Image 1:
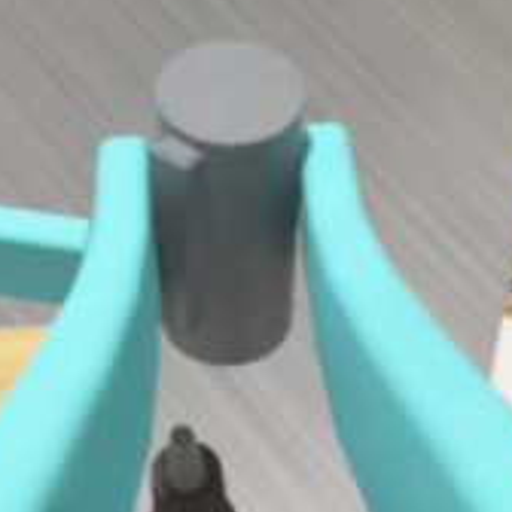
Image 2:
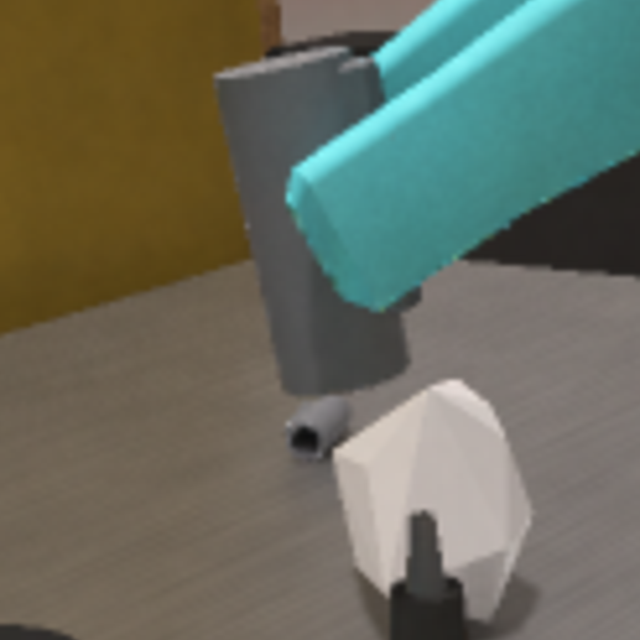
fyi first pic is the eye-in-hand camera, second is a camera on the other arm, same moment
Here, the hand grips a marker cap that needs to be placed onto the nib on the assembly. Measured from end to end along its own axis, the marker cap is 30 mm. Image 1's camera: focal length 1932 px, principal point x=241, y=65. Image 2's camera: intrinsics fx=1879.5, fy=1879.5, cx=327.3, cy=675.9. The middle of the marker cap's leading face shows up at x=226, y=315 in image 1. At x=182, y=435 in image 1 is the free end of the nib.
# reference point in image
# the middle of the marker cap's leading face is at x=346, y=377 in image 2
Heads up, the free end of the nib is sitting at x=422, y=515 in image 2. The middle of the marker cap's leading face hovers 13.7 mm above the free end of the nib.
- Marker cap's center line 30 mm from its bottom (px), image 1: x=230, y=94
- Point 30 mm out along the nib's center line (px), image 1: x=162, y=270
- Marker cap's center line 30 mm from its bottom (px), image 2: x=281, y=66
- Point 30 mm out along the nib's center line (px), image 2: x=404, y=212
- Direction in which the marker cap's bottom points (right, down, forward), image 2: [0.21, 0.90, 0.38]
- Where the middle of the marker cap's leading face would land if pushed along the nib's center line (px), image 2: x=356, y=508
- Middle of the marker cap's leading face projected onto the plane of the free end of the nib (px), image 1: x=231, y=387
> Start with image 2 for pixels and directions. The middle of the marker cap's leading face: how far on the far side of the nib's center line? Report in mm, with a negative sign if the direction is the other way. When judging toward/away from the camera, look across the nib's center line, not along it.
3.5
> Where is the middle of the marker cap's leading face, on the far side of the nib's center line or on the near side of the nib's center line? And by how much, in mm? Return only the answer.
Far side, 3.5 mm
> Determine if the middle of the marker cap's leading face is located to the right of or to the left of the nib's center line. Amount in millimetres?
Left, 6.6 mm
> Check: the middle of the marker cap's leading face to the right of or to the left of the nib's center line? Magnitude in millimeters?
Left, 6.6 mm
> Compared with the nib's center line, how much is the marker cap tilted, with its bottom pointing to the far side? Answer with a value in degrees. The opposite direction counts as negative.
-1
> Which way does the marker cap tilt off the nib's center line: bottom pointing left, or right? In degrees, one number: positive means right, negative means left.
8
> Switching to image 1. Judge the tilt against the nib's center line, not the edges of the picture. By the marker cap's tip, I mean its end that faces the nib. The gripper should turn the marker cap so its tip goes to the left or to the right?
So the tip goes to the right.
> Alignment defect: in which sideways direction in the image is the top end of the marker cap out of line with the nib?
Right
